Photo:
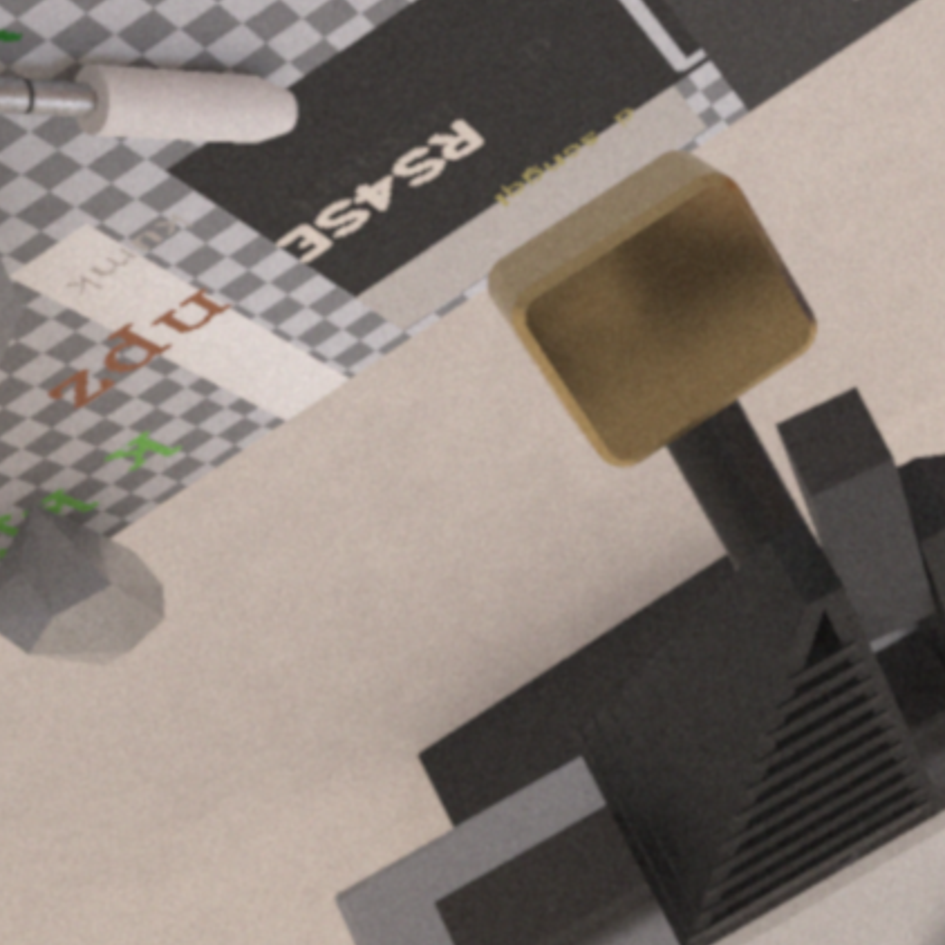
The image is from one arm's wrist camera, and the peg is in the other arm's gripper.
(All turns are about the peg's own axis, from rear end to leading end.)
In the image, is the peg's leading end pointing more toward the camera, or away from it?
Toward
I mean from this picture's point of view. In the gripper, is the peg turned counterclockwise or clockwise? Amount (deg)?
4° clockwise
